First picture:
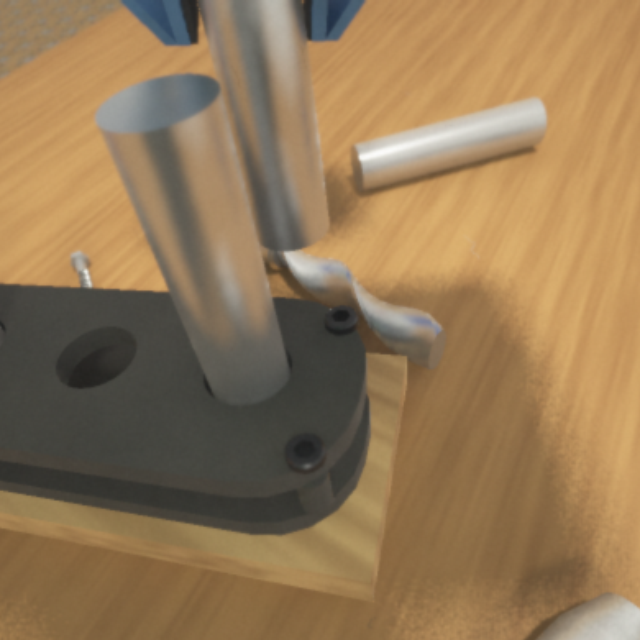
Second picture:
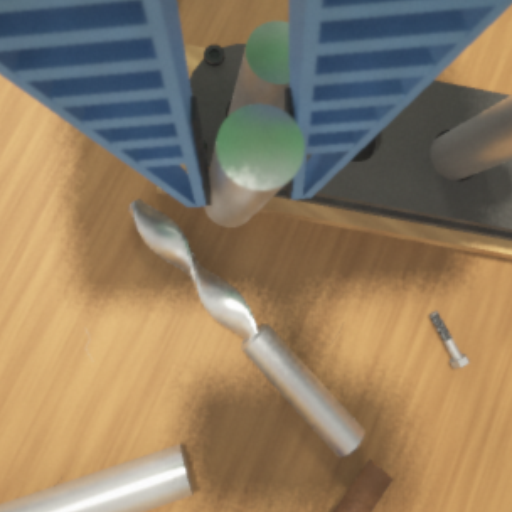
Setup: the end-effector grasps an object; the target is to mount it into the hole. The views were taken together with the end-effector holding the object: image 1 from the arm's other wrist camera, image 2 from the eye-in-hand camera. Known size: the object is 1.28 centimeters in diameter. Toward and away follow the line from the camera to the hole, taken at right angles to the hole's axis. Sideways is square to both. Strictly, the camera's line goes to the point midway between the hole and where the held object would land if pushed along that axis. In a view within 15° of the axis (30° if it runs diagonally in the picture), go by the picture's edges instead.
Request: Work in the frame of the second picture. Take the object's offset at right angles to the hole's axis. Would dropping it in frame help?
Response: No
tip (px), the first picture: (292, 228)
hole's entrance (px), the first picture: (96, 356)
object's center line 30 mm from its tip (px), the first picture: (254, 24)
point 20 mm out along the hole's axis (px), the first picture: (34, 260)
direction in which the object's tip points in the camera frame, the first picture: [0.15, 0.62, 0.77]
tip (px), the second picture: (230, 200)
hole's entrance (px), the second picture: (355, 135)
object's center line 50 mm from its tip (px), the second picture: (257, 151)
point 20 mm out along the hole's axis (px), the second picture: (382, 112)
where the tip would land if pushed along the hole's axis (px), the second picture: (227, 205)
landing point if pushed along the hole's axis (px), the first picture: (299, 269)
